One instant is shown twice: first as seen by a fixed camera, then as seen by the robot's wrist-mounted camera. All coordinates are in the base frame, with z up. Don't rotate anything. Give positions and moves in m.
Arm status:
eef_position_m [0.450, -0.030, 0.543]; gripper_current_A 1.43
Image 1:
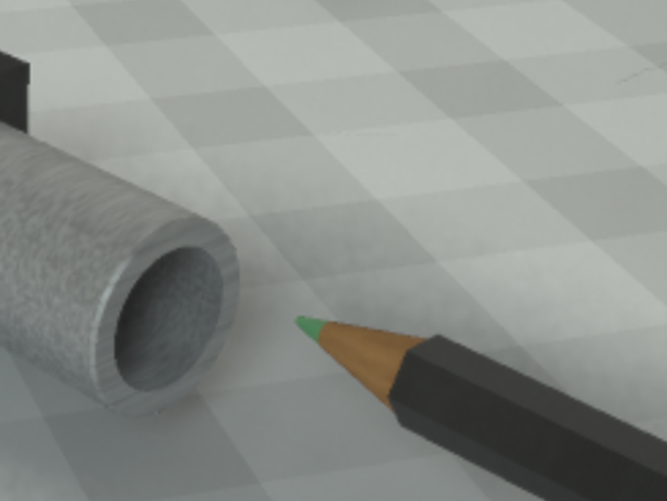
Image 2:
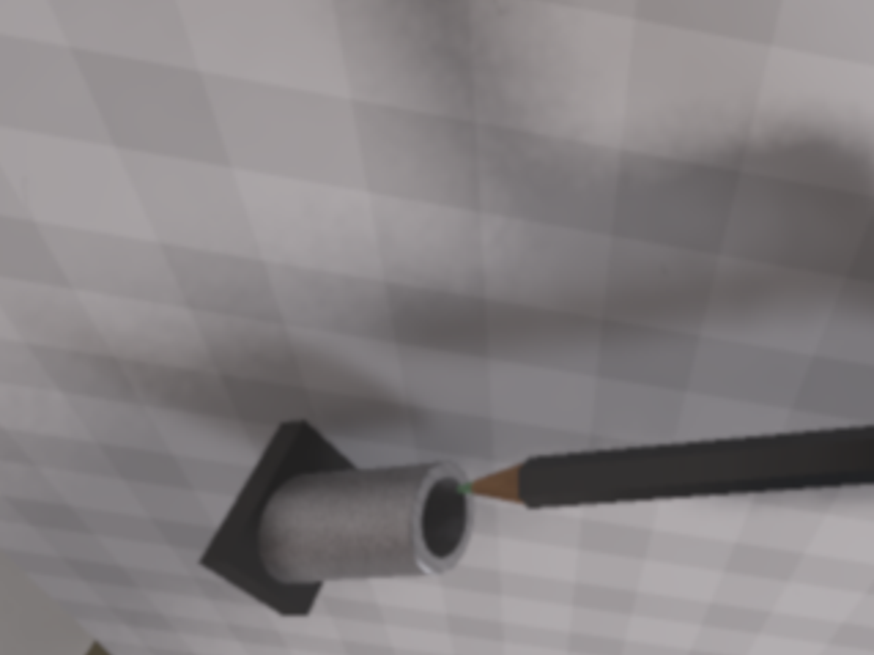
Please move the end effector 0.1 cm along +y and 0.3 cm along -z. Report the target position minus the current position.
[0.000, 0.001, -0.003]
